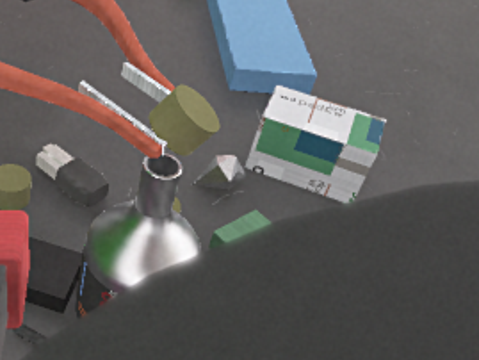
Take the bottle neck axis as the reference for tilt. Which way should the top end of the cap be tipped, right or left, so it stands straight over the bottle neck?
It should be tipped left.
